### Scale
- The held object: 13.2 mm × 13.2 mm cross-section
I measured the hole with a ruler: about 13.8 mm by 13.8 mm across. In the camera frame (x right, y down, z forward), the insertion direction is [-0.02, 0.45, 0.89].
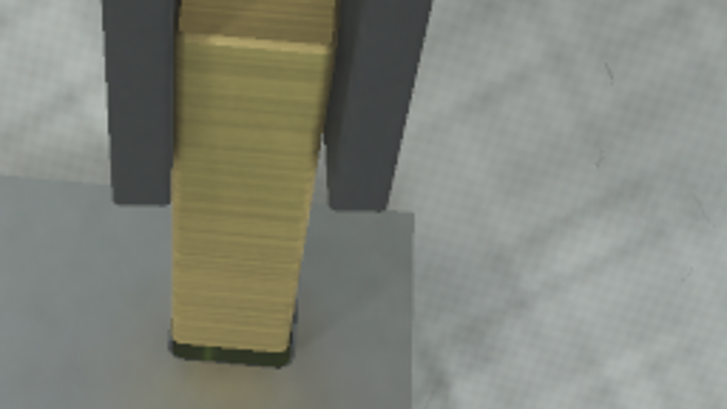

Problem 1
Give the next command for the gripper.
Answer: It's lined up and straight, so guide it straight in.
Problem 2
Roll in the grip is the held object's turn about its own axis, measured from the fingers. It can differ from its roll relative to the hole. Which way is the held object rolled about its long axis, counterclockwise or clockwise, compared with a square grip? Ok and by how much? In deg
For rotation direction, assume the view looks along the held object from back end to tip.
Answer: Clockwise, 5°
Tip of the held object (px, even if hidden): (233, 302)
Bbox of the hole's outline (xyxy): [170, 258, 297, 366]
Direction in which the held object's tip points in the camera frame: [-0.02, 0.45, 0.89]
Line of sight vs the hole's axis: 35°
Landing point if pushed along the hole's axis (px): (232, 311)
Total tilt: 0°
